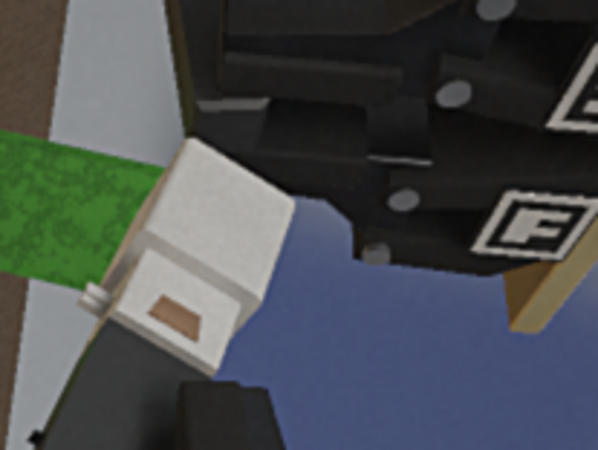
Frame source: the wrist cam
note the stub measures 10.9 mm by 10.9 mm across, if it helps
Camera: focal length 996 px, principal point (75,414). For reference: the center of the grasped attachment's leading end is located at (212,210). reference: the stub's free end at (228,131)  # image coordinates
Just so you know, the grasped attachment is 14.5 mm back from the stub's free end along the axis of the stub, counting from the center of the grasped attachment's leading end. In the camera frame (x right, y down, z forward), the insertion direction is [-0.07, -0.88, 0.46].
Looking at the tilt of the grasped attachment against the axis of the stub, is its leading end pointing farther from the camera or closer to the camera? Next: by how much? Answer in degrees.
farther, 19°

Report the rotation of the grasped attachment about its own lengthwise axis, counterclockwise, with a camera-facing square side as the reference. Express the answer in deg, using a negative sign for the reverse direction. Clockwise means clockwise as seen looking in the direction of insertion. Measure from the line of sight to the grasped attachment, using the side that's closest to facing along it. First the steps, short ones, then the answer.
Across its leading end, its midline runs from (159,178) to (265,242)
Square to the camera, that would run from (155,186) to (270,235)
So it's rolled about 10° clockwise
Answer: -10

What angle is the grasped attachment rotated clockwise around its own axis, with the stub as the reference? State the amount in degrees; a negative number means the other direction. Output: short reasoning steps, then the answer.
Across its leading end, its midline runs from (159,178) to (265,242)
Matched to the stub, that would run from (153,195) to (273,226)
So it's rolled about 21° clockwise
Answer: 21
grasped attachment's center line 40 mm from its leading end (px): (126,408)
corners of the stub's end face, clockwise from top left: (202,110), (263,108), (252,151), (194,153)
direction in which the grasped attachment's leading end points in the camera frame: [0.34, -0.71, 0.61]
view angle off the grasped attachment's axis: 38°
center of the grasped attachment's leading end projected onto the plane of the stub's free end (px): (200,134)
